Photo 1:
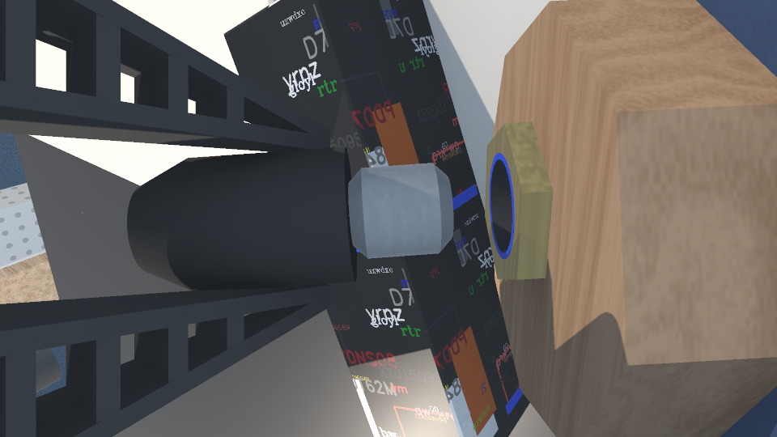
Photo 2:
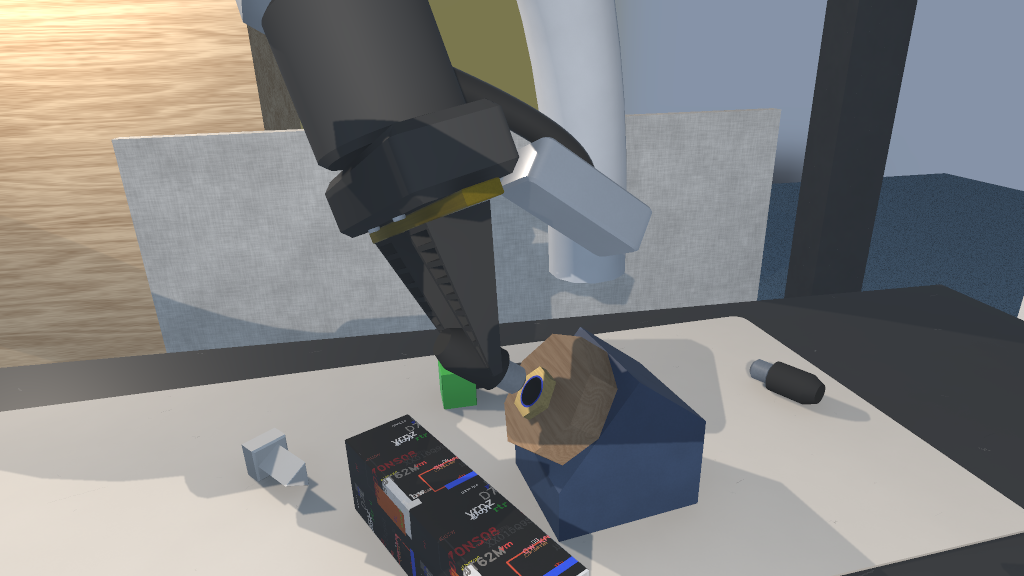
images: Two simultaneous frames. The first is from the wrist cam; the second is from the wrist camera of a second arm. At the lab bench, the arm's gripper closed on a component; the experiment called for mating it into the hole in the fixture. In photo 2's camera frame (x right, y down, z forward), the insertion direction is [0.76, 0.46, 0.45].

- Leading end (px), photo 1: (448, 207)
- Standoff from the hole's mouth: 8 mm
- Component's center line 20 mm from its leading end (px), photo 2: (484, 363)
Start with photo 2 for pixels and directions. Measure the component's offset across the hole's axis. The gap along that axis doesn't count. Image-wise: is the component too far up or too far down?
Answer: Too far up
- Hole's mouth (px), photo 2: (531, 391)
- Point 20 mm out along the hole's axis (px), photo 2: (497, 373)
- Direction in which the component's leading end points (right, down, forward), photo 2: [0.75, 0.46, 0.47]
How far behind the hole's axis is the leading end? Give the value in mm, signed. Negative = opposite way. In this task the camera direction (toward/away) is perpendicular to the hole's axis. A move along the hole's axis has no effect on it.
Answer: 0
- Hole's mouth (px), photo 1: (500, 206)
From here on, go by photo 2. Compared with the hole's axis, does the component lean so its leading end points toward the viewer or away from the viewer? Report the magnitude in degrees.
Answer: 1 degree away
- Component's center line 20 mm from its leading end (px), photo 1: (309, 217)
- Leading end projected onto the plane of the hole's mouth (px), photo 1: (502, 204)
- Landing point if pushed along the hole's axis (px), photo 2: (532, 388)
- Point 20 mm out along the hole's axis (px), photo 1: (363, 213)
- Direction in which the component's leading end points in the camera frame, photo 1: [1.00, -0.07, 0.01]
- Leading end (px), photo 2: (519, 381)
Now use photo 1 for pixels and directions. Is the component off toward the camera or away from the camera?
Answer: toward the camera
